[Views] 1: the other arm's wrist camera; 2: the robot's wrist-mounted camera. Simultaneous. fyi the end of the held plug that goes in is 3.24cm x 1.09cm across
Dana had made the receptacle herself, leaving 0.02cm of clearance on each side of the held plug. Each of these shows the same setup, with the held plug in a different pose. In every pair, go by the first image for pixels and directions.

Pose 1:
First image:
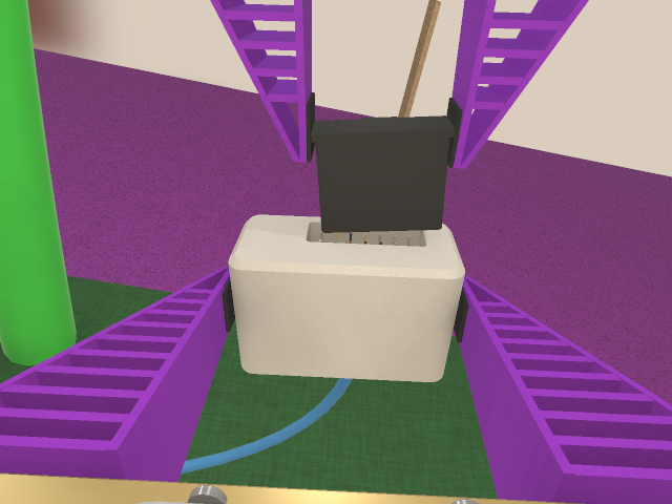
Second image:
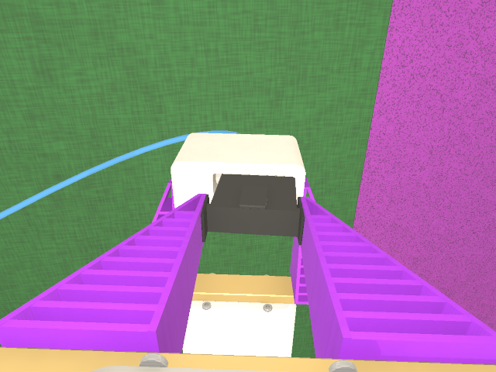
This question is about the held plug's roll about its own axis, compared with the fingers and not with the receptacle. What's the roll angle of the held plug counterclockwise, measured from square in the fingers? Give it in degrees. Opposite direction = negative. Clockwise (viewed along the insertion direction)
1

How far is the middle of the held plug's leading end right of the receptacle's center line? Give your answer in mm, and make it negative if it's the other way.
3.8

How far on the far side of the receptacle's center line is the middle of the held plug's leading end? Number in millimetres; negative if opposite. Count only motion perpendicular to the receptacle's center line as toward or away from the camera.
1.8

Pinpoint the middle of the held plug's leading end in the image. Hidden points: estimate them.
(380, 222)

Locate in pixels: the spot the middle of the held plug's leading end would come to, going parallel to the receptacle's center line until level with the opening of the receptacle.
(379, 231)

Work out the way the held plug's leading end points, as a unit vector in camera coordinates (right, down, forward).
[0.04, 0.85, 0.52]

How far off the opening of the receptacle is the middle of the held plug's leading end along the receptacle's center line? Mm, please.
3.0 mm

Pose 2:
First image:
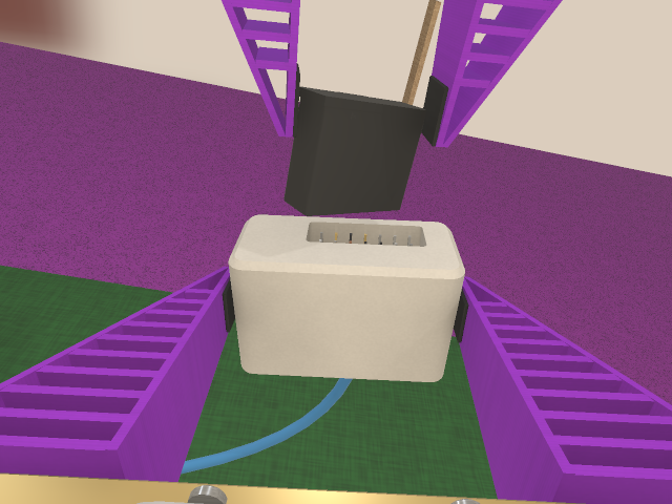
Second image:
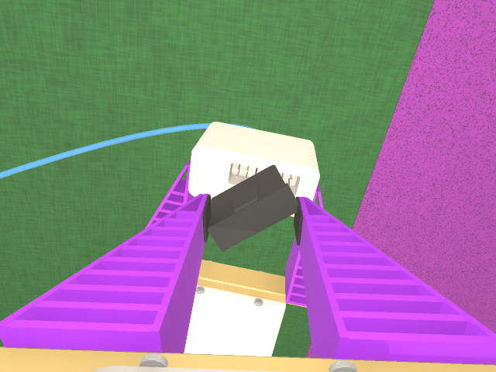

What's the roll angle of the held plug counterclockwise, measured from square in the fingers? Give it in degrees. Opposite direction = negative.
30

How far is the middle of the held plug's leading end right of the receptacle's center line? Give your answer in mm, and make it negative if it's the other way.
-6.1

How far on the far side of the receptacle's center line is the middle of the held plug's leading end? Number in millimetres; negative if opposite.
-2.2

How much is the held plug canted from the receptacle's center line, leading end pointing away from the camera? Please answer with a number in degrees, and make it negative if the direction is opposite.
-9

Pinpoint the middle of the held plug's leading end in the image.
(344, 205)

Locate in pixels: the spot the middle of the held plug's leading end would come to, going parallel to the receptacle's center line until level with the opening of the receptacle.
(343, 236)

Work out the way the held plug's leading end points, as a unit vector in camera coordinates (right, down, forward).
[-0.20, 0.90, 0.39]

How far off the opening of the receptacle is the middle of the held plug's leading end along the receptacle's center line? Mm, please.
9.5 mm

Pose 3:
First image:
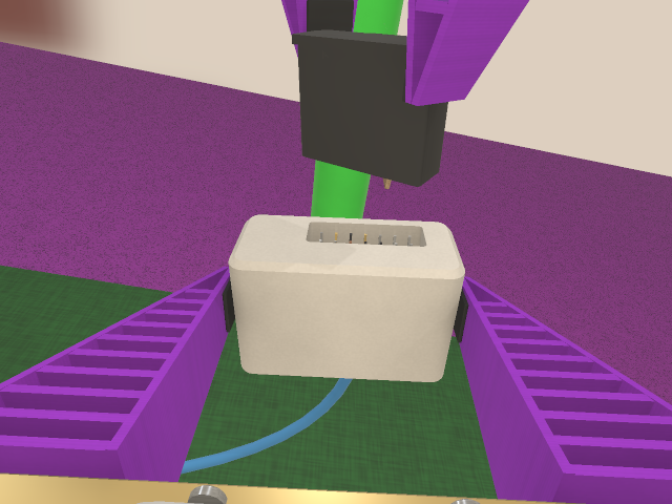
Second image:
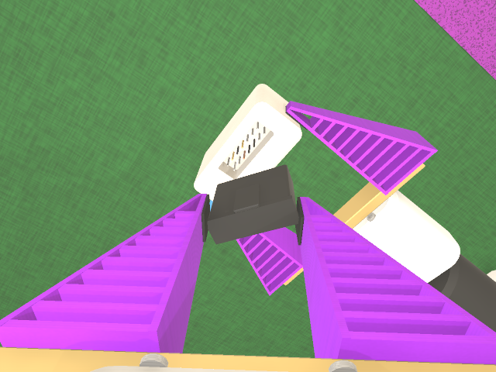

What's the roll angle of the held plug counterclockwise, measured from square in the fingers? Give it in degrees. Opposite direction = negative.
21

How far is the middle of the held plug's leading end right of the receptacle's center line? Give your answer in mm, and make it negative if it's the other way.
-0.7

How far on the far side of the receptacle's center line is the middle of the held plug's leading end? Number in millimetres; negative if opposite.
-7.4

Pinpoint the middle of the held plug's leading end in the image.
(367, 163)

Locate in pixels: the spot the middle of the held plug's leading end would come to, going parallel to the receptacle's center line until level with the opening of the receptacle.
(362, 247)

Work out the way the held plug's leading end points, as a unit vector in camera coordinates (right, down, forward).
[0.00, 0.85, 0.52]

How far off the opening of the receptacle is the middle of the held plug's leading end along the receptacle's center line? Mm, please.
23.5 mm

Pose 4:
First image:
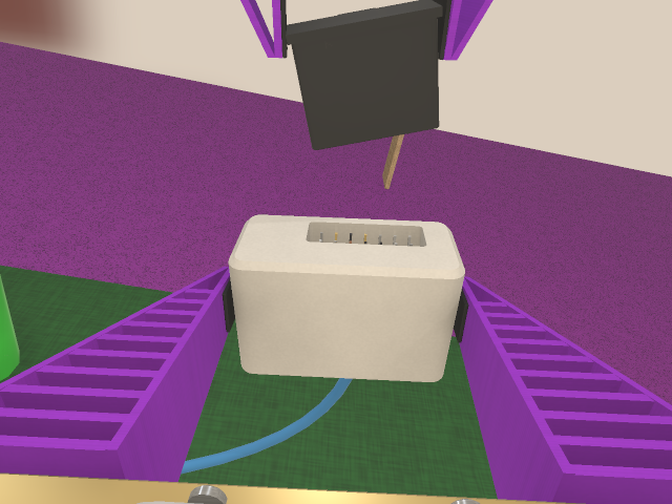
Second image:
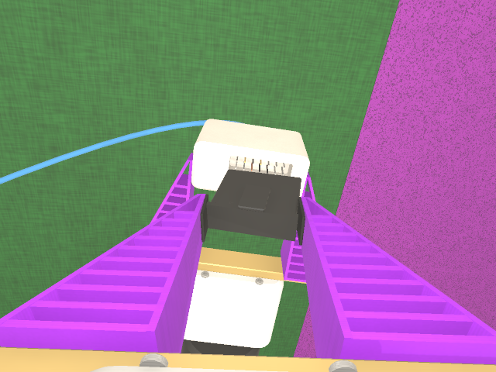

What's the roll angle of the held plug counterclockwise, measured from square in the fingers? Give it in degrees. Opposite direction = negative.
0

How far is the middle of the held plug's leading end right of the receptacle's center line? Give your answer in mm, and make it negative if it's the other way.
0.0

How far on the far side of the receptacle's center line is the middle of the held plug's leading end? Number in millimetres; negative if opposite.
6.5

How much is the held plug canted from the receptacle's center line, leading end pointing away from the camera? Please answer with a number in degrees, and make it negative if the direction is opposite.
6

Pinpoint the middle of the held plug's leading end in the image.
(372, 131)

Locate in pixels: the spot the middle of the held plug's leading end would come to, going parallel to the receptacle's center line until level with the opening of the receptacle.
(366, 222)

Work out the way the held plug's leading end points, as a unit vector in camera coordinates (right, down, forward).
[0.15, 0.79, 0.60]

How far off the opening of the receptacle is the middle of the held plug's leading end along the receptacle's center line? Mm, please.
27.0 mm
